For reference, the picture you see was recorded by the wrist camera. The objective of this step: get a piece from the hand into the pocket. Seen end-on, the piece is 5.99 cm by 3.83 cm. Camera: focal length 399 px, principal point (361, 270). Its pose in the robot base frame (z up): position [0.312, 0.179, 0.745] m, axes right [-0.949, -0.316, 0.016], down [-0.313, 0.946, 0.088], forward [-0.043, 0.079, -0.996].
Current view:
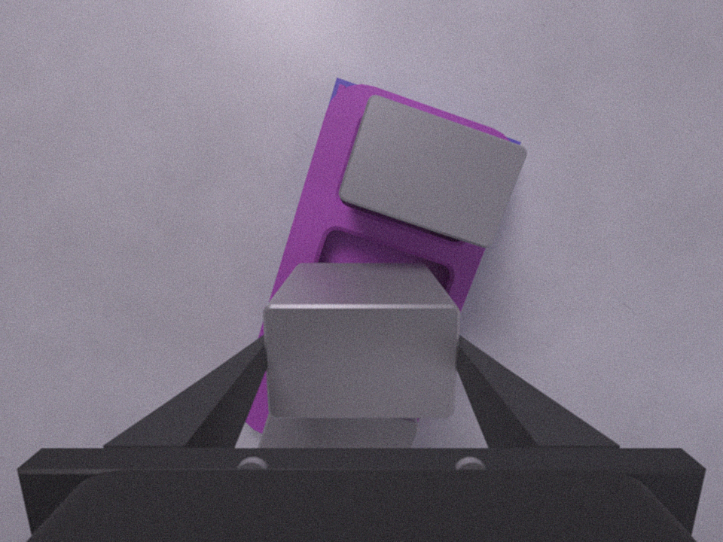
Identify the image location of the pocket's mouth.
(377, 289)
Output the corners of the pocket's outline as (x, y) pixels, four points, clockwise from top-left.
(328, 226), (454, 268), (423, 348), (302, 309)
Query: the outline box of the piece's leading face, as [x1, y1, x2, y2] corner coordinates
[297, 264, 425, 339]
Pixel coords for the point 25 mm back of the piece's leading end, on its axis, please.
(361, 321)
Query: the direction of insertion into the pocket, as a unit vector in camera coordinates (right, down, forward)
[0.01, -0.17, 0.98]
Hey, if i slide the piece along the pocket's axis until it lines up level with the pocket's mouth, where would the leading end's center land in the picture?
(361, 294)
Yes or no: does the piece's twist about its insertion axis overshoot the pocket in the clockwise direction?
No
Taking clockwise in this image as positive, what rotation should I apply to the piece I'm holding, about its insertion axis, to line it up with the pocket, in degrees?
+18°
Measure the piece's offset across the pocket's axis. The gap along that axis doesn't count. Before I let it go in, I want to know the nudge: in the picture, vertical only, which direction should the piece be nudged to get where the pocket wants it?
Up
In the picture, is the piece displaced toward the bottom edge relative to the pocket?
Yes
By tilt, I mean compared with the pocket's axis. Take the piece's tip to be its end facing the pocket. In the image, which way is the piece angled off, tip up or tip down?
Tip up
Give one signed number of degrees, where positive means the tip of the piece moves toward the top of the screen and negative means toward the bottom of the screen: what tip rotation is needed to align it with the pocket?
-3
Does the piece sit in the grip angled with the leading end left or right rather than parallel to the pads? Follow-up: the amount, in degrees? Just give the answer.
0°
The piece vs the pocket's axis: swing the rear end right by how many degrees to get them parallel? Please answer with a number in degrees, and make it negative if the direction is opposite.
-1
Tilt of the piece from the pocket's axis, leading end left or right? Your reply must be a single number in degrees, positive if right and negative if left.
-1
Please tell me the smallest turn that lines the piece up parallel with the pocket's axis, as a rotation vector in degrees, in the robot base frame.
[2, 2, 0]
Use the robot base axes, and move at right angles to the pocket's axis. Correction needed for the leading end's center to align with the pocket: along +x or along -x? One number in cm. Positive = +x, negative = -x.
-0.66
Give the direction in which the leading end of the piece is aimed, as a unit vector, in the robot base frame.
[0.03, -0.13, -0.99]
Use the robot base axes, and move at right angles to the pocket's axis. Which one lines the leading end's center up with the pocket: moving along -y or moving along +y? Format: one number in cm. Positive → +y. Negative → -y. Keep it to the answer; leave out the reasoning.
-0.51
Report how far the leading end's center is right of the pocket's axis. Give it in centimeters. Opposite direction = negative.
-0.79
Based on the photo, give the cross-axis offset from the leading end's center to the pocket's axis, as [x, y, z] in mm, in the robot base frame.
[-6.6, -5.1, 0.5]
